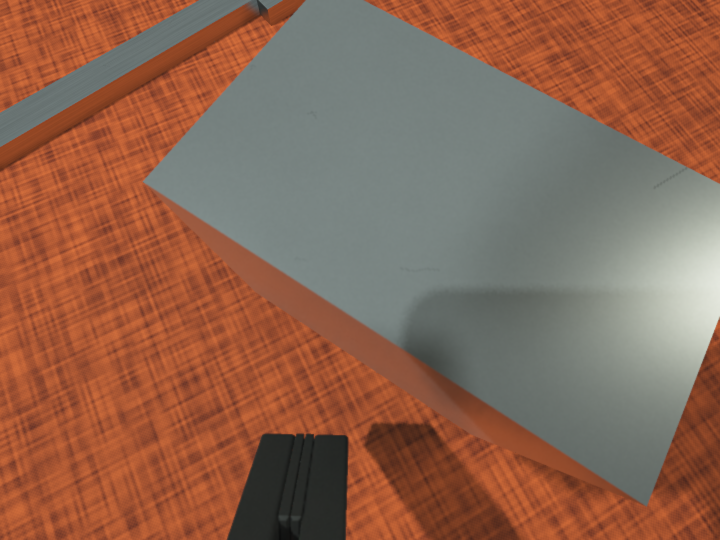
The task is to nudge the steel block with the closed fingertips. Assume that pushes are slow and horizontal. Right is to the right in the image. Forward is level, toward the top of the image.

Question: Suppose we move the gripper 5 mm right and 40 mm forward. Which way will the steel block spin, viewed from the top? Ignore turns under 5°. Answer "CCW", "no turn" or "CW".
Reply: CW
